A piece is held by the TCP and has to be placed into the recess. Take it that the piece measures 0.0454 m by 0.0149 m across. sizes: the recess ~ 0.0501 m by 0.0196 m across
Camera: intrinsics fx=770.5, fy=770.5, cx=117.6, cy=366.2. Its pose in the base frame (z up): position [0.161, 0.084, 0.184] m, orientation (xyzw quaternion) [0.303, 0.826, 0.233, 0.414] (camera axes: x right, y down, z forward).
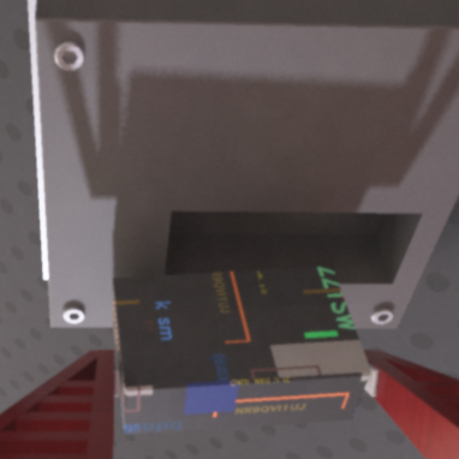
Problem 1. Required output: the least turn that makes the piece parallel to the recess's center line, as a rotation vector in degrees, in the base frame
[3, 2, 0]
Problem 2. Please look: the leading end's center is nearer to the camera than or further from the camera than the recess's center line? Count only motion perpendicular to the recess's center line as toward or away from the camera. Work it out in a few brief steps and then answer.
Leading end at (218, 295), recess at (287, 249)
Gap along the axis ≈ 4.0 mm
Pushed straight in, it lands at (216, 282)
Its miss has a component of 17.2 px further from the camera
Scale that way ≈ 3.4 px/mm
Offset = 17.2 / 3.4 = 5.1 mm
Answer: further
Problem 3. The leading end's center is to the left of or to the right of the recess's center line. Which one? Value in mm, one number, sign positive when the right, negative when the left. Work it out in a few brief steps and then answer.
Leading end at (218, 295), recess at (287, 249)
Gap along the axis ≈ 4.0 mm
Pushed straight in, it lands at (216, 282)
Its miss has a component of 76.0 px to the left
Scale that way ≈ 4.82 px/mm
Offset = 76.0 / 4.82 = 15.8 mm
Answer: -15.8
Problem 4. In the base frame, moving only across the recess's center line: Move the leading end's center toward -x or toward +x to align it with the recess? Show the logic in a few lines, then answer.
Move to the right ≈ 15.8 mm, along [-0.67, 0.51, -0.54]
Move further from the camera ≈ -5.1 mm, along [0.68, 0.72, -0.17]
x: 15.8 × -0.67 + -5.1 × 0.68 = -14.1 mm
Answer: -x
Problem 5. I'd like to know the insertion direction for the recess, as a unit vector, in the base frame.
[0.30, -0.48, -0.83]
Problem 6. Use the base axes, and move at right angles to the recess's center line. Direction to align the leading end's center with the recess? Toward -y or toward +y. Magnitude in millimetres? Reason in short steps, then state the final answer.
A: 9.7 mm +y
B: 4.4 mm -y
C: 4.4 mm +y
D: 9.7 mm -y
Move to the right ≈ 15.8 mm, along [-0.67, 0.51, -0.54]
Move further from the camera ≈ -5.1 mm, along [0.68, 0.72, -0.17]
y: 15.8 × 0.51 + -5.1 × 0.72 = 4.4 mm
Answer: C
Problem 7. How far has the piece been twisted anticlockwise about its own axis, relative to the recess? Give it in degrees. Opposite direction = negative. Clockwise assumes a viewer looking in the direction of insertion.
+2
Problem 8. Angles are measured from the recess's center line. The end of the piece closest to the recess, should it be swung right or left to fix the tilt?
It should be swung right.
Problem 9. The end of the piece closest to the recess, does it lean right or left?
It leans left.
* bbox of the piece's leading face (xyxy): [114, 266, 328, 324]
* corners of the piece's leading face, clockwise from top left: (114, 278), (328, 266), (315, 312), (115, 324)
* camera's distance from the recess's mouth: 16.5 cm
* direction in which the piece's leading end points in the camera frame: [-0.08, -0.77, 0.63]
